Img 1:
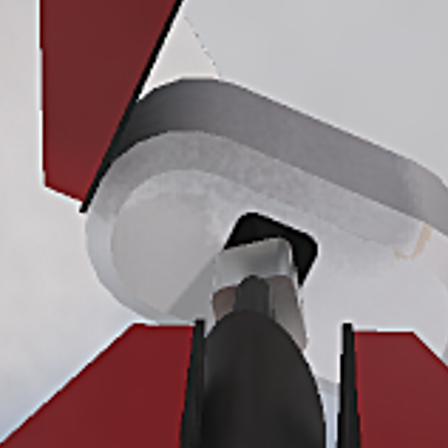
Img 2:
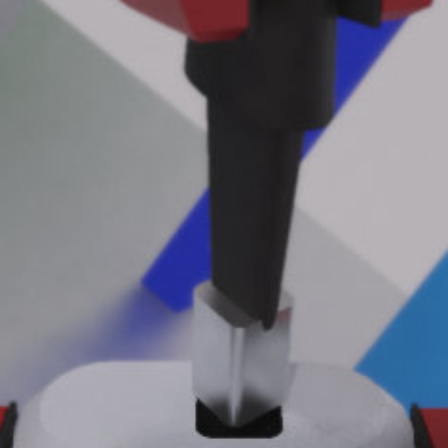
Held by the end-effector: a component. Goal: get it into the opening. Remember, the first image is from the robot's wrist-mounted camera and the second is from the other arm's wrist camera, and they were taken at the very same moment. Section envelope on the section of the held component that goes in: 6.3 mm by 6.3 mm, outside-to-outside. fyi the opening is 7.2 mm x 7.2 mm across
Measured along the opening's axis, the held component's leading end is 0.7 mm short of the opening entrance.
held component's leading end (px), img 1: [258, 279]
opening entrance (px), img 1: [265, 261]
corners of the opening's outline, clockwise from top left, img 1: [243, 206], [324, 241], [287, 314], [207, 281]
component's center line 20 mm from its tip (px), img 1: [260, 365]
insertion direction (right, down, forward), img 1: [0.01, -0.25, 0.97]
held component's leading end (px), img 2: [238, 394]
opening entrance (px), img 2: [238, 411]
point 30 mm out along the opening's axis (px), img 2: [244, 66]
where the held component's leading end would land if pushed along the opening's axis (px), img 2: [238, 402]
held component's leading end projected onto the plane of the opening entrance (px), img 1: [259, 275]
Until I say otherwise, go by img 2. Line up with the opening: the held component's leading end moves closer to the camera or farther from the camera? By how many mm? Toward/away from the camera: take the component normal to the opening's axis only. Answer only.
1 mm closer
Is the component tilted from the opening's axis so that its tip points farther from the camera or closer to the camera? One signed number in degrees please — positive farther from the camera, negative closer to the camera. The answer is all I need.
+9
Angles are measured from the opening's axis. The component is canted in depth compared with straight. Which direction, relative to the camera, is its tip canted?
Away from the camera
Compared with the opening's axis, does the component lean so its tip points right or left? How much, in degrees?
2° left
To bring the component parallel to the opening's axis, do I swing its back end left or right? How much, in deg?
2° left
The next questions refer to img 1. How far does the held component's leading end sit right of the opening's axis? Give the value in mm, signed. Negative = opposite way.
0
